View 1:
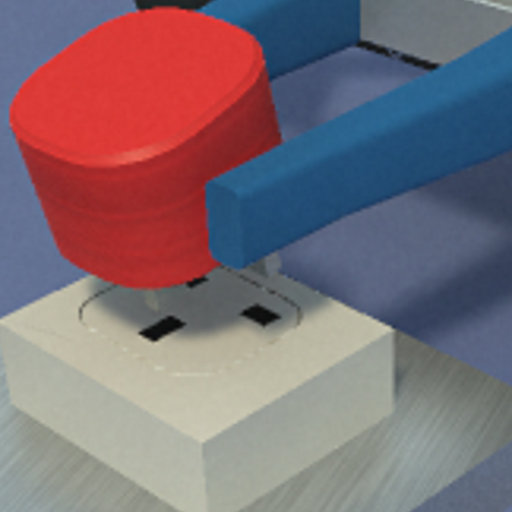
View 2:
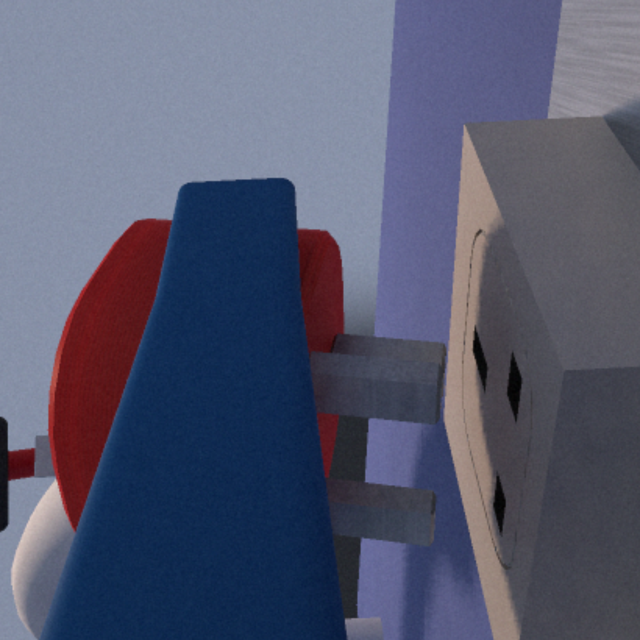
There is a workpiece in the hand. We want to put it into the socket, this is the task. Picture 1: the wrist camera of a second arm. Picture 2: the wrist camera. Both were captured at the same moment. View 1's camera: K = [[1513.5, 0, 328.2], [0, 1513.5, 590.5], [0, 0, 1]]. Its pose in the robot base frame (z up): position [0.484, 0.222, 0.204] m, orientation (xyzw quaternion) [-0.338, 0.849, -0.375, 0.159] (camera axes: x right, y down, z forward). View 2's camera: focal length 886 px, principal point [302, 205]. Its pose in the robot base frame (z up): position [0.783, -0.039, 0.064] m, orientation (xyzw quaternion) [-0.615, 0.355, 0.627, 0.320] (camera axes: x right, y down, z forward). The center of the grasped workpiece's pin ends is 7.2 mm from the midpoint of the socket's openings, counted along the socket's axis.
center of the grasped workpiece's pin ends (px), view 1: [193, 278]
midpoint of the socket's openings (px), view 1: [189, 314]
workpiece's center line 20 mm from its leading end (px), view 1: [169, 198]
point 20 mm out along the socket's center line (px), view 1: [181, 226]
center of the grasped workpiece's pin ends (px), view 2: [441, 407]
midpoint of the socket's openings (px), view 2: [490, 395]
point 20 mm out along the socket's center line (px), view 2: [346, 403]
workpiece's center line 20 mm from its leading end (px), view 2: [298, 393]
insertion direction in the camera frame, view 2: [1.00, -0.05, 0.01]
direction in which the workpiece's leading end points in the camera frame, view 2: [0.98, 0.06, -0.18]
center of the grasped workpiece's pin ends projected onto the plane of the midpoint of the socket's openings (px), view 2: [494, 405]
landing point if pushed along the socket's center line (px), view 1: [196, 309]
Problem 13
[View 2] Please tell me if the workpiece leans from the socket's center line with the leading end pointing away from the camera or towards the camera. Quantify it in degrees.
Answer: 9 degrees towards
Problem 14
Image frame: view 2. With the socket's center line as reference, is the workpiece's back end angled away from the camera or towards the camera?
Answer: away
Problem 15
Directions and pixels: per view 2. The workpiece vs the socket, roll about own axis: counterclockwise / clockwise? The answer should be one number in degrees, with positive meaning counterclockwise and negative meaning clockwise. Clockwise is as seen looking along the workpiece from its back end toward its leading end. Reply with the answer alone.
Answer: 3
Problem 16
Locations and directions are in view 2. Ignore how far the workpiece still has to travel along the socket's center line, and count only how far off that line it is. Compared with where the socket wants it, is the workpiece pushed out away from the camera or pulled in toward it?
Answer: Pulled in
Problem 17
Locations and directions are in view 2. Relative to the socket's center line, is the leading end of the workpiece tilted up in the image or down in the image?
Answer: down
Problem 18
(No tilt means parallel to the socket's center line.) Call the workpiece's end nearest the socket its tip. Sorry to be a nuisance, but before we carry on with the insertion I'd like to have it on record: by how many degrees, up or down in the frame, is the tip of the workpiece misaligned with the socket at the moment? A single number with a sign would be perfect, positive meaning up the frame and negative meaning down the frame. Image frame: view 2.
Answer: -9°
